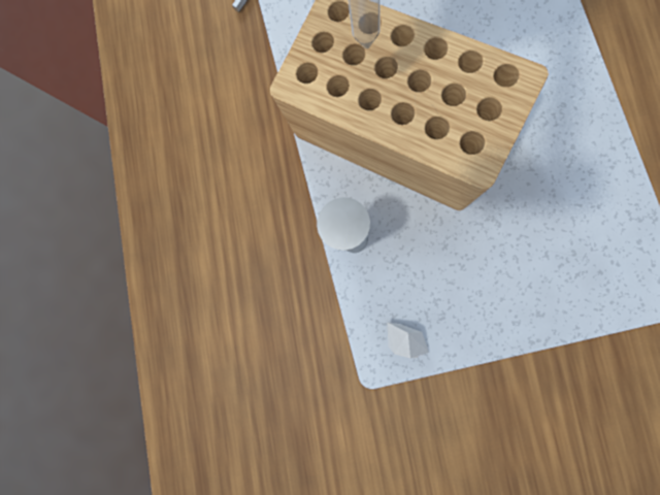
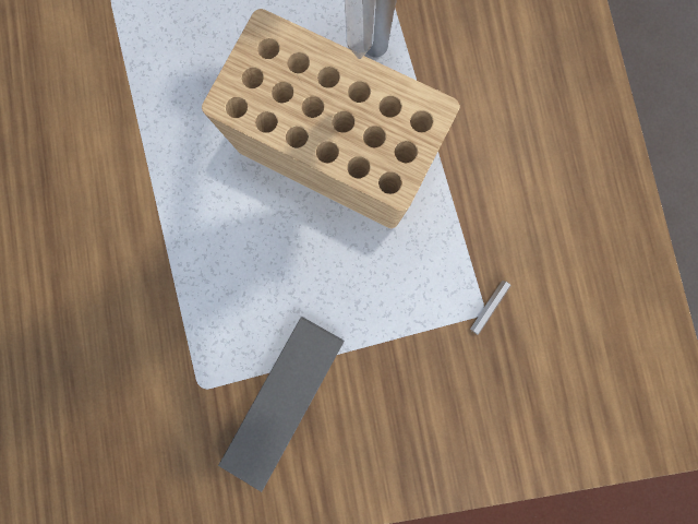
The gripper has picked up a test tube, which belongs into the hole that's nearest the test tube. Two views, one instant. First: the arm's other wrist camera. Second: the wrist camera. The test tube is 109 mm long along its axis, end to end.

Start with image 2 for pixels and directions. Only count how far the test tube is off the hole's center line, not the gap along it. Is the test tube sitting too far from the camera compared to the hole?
No
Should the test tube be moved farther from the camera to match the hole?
Yes
